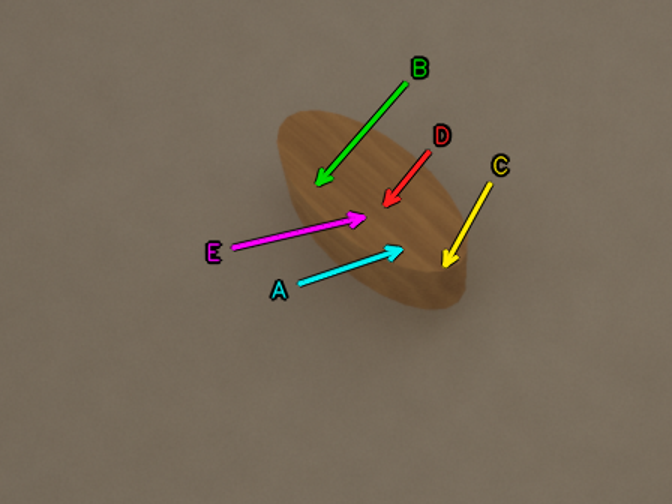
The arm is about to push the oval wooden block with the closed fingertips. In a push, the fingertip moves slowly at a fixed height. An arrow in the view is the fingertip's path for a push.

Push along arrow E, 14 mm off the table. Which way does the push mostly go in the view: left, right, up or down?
right

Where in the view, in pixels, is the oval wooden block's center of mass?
(371, 208)

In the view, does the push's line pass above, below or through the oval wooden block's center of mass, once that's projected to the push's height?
Through it

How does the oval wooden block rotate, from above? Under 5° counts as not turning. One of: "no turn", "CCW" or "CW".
no turn
